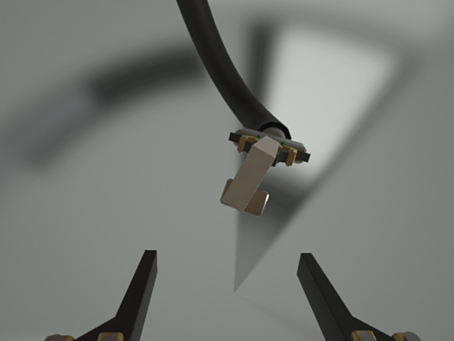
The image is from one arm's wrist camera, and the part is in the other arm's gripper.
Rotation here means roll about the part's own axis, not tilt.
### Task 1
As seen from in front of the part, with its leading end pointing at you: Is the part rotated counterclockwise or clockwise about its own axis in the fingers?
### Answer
clockwise

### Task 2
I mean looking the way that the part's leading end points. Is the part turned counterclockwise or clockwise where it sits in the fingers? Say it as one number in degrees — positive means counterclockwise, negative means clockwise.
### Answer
+14

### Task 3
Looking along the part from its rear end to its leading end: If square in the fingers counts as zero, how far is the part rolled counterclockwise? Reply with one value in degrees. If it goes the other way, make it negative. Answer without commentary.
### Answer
+14
